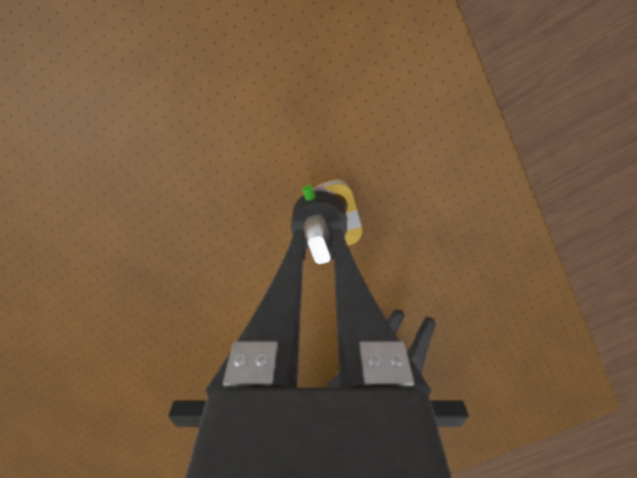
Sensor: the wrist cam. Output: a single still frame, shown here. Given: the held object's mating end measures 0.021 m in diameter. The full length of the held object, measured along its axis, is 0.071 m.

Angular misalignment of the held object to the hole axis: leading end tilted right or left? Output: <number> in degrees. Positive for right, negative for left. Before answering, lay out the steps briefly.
Leading end at (319, 198)
50 mm back along its center line: (319, 232)
If it were straight, that would be at (318, 213)
The difference has a component of 0.9 px right
At about 1.53 px/mm, that's 0.9 / 1.53 = 0.6 mm
Its tail end leans asin(0.6 / 50) = 1° that way, so its leading end points left
Answer: -1

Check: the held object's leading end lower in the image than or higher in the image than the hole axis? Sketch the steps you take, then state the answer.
Leading end at (319, 198), hole at (334, 206)
Gap along the axis ≈ 2.8 mm
Pushed straight in, it lands at (319, 197)
Its miss has a component of 8.8 px up in the image
Scale that way ≈ 1.21 px/mm
Offset = 8.8 / 1.21 = 7.3 mm
Answer: Higher

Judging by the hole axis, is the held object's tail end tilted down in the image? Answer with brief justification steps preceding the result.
Leading end at (319, 198)
50 mm back along its center line: (319, 232)
If it were straight, that would be at (318, 213)
The difference has a component of 19.5 px down in the image
At about 1.48 px/mm, that's 19.5 / 1.48 = 13.2 mm
Its tail end leans asin(13.2 / 50) = 15° that way, so its leading end points up in the image
Answer: Yes

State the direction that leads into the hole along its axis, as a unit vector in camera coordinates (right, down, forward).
[0.01, -0.32, 0.95]

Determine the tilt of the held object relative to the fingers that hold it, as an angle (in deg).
5 degrees

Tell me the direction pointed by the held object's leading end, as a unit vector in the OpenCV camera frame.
[0.00, -0.56, 0.83]

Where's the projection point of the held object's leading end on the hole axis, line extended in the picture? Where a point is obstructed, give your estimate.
(334, 207)
